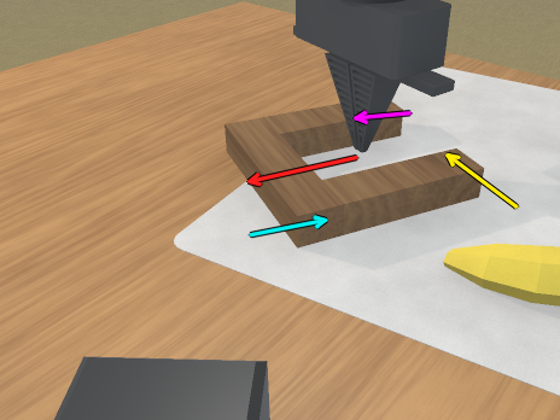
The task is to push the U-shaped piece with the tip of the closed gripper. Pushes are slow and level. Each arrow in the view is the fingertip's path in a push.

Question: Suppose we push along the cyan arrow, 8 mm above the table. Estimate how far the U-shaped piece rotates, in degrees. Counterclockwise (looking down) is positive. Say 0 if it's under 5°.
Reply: 12
